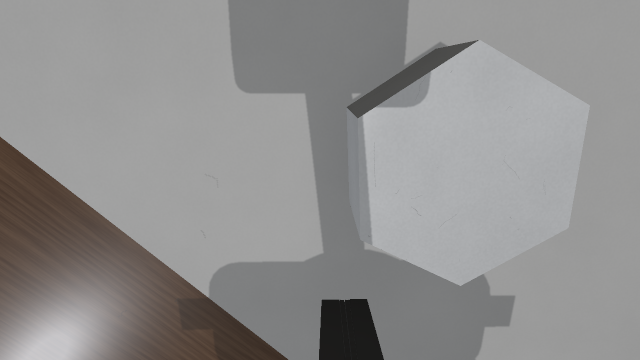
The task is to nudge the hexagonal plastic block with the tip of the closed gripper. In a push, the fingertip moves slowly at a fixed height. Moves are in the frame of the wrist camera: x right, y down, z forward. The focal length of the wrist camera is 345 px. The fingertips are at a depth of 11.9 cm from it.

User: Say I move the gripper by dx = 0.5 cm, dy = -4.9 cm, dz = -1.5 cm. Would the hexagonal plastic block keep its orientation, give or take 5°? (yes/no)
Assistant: no

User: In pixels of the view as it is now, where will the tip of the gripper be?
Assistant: (364, 176)

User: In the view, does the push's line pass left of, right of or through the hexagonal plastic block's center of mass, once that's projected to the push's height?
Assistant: Left of it
